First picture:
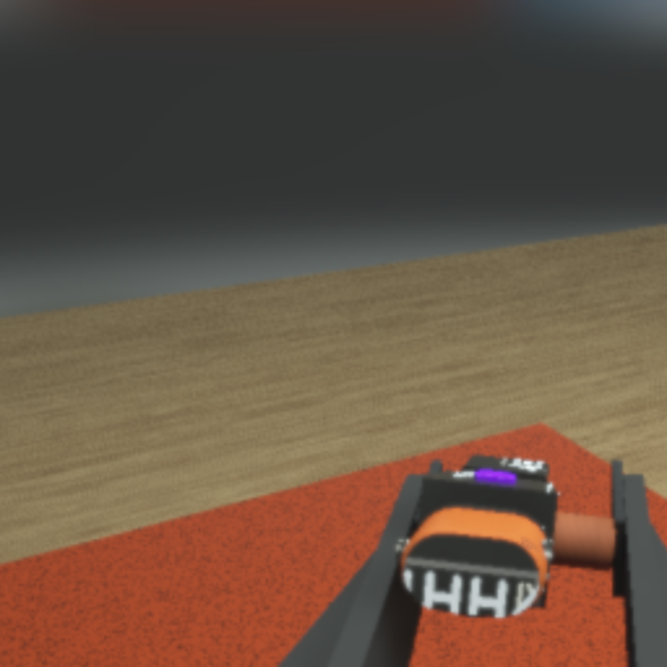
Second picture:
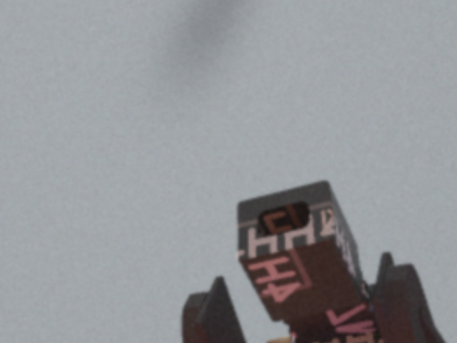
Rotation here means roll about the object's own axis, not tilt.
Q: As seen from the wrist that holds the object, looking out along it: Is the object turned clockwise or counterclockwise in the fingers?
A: Clockwise
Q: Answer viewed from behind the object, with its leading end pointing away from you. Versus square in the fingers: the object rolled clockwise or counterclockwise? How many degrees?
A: 7° clockwise
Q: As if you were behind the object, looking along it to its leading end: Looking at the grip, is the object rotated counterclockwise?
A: No
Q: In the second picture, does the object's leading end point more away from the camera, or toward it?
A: Toward
